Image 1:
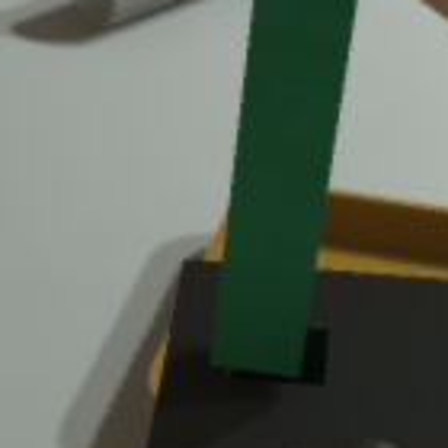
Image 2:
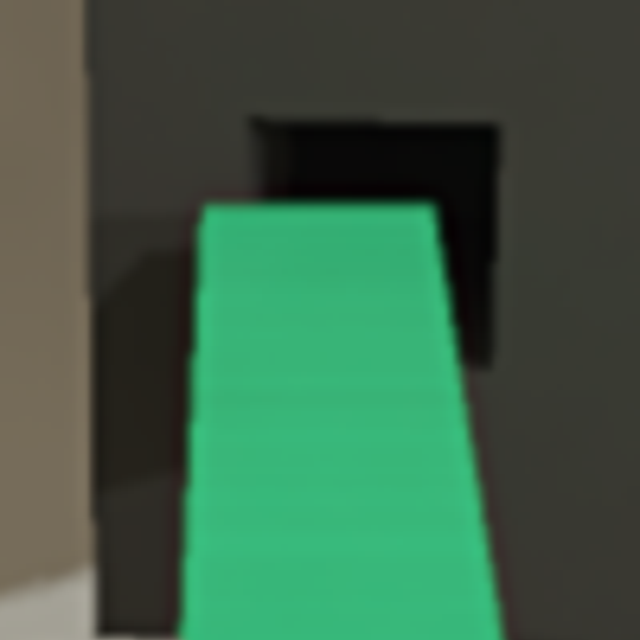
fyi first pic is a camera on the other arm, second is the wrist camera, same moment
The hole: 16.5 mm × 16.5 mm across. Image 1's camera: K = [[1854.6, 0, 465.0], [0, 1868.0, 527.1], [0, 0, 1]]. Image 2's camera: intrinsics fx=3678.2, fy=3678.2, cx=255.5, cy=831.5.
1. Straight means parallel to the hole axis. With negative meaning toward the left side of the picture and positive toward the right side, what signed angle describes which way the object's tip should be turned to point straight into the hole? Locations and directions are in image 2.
+5°
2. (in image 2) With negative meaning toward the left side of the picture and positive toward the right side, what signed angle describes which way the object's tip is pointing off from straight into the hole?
-5°
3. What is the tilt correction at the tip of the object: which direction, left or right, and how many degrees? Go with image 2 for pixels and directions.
Right, 5°
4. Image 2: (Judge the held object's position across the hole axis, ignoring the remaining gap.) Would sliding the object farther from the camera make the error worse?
Yes
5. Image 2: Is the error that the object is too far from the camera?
Yes
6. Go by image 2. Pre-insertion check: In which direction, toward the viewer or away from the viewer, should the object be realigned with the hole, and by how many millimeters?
Toward the viewer, 4.4 mm
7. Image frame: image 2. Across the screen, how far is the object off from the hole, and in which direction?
2.4 mm to the left
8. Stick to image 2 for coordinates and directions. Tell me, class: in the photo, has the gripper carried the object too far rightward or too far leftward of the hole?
It has carried it too far leftward.
